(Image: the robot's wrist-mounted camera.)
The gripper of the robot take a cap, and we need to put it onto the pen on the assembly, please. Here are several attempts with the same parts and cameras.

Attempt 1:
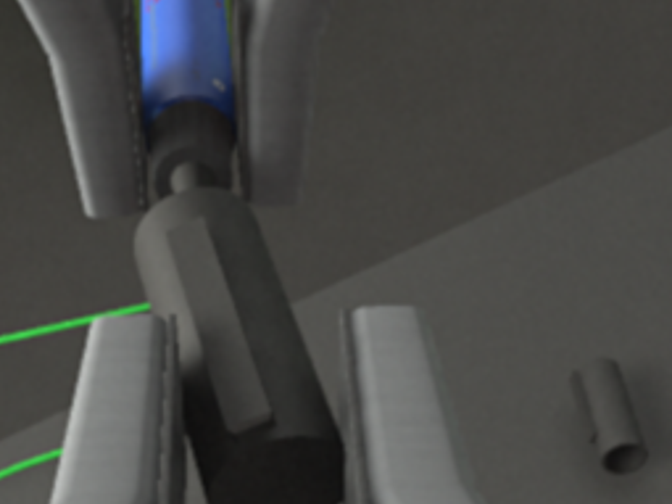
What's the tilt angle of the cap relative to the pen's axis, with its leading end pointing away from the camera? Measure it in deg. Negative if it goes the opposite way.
-4
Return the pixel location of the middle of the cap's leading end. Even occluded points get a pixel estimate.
(195, 238)
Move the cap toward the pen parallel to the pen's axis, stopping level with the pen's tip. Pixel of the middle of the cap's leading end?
(191, 159)

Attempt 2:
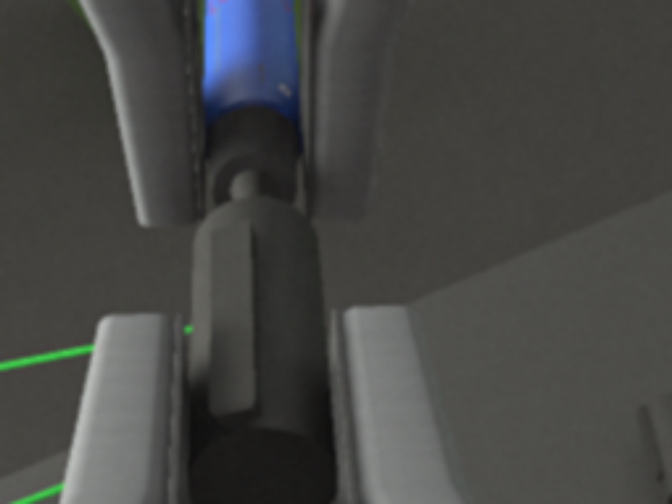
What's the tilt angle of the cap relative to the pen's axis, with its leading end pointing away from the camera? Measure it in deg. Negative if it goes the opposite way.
0
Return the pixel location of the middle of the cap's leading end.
(256, 249)
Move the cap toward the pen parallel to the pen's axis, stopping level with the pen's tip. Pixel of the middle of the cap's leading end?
(255, 222)

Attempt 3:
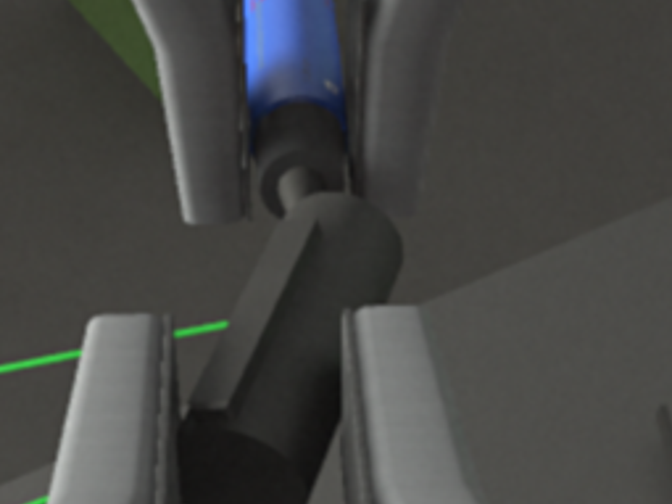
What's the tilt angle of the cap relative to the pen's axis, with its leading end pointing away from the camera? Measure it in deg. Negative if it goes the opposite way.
-1
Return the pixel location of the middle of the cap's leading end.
(342, 244)
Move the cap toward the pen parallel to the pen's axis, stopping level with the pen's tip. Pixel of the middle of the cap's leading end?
(338, 215)

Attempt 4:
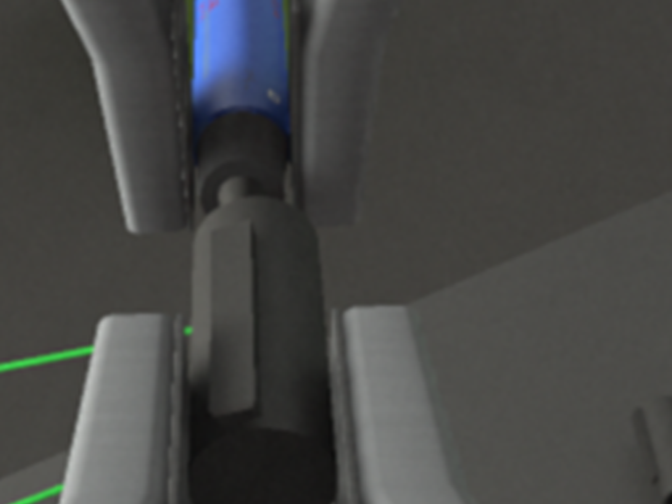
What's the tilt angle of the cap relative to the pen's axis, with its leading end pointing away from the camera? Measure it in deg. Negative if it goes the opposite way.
0
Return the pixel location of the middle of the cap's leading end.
(256, 249)
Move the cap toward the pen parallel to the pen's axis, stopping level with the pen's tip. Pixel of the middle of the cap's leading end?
(255, 224)

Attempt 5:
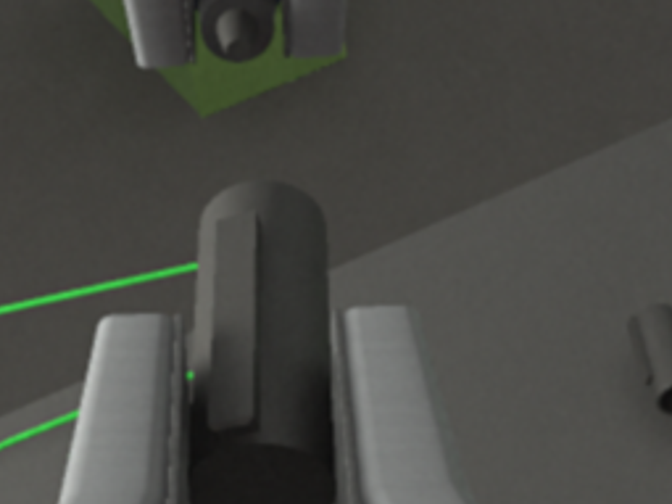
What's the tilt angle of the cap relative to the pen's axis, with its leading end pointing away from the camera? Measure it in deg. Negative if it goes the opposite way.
-6
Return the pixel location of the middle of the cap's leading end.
(263, 229)
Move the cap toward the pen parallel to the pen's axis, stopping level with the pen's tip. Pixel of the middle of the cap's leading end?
(256, 54)

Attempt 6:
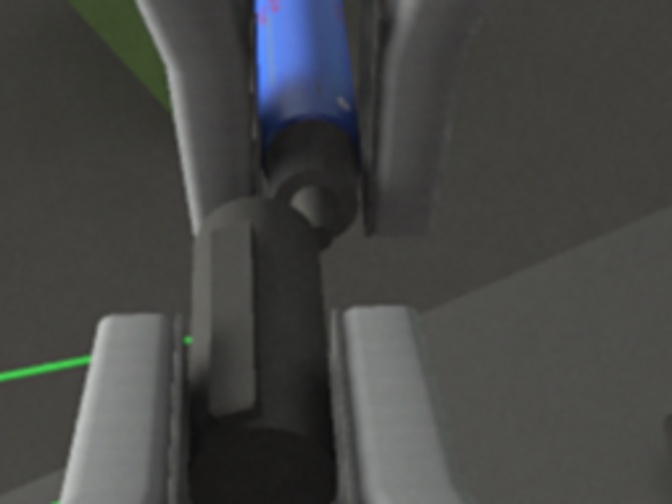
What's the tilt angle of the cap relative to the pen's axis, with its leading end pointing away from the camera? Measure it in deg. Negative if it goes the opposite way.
0
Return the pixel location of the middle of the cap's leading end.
(256, 249)
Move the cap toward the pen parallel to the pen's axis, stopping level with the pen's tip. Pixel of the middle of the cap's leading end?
(256, 243)

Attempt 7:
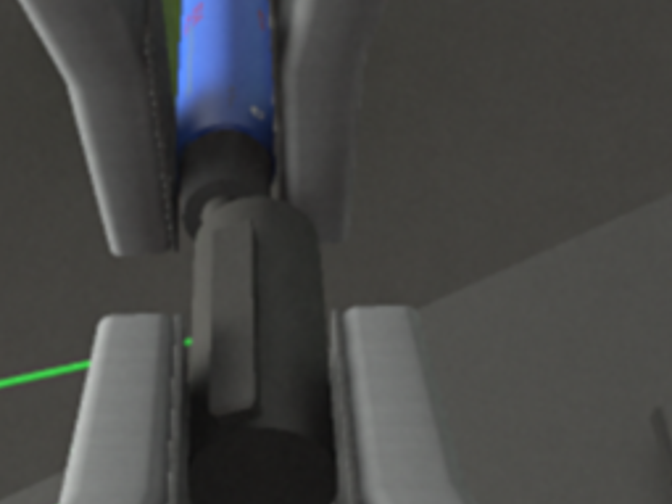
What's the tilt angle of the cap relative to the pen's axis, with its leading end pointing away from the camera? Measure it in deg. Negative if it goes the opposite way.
0
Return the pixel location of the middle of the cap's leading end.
(257, 249)
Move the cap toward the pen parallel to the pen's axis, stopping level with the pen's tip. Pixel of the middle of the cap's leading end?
(257, 248)

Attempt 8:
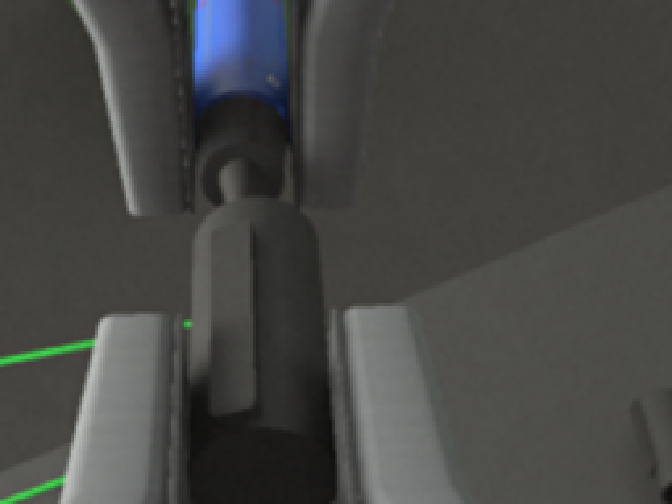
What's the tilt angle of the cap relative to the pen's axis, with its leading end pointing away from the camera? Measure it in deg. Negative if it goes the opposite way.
0
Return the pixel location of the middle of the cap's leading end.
(256, 249)
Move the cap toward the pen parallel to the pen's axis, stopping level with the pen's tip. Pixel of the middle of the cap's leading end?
(255, 208)
